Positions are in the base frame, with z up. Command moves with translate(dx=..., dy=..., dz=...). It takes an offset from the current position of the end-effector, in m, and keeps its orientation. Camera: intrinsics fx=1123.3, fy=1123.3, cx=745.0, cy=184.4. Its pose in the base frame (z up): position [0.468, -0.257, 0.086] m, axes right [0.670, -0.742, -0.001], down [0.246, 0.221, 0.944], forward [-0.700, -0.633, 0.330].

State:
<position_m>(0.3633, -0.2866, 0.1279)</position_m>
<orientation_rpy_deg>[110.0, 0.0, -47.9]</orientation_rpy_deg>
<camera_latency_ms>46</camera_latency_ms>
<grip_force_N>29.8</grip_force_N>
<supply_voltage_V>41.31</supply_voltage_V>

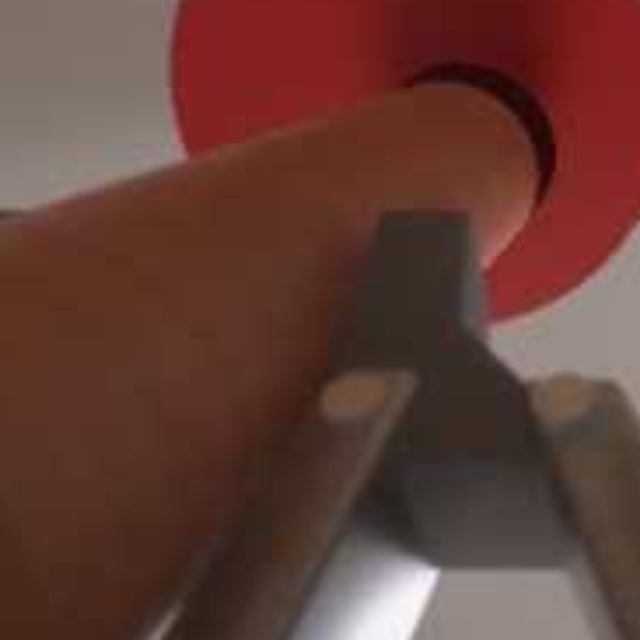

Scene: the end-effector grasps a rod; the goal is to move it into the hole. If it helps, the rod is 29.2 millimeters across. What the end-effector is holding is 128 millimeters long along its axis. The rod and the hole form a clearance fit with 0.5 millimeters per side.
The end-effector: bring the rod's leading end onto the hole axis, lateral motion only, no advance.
translate(dx=0.0005, dy=-0.0006, dz=-0.0004)
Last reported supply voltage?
41.31 V
